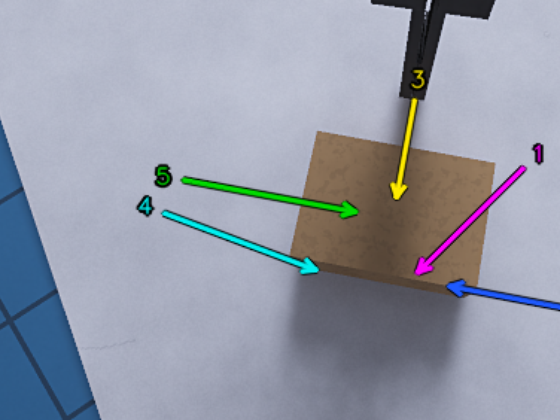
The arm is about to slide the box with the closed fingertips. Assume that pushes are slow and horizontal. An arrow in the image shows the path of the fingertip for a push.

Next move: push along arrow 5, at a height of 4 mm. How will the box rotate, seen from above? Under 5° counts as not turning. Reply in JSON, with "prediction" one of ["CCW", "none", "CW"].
{"prediction": "none"}

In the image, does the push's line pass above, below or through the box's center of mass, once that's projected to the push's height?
Through it

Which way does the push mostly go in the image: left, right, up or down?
right
